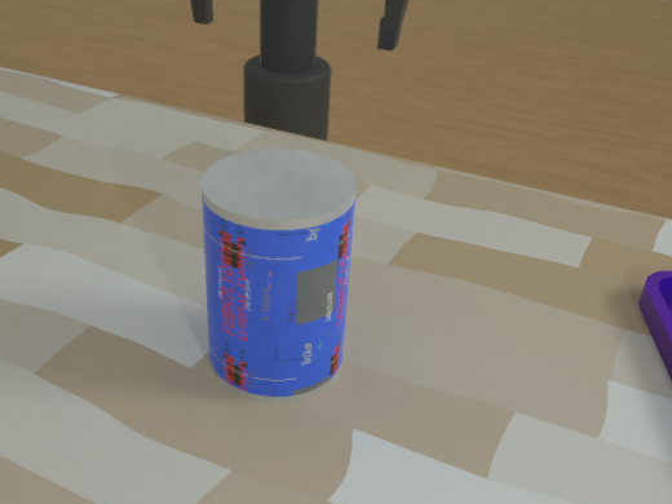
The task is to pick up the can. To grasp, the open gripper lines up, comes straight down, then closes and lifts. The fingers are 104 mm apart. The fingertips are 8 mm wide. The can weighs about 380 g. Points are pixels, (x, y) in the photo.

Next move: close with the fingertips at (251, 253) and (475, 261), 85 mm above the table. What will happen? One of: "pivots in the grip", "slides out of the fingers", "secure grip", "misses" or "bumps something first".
bumps something first
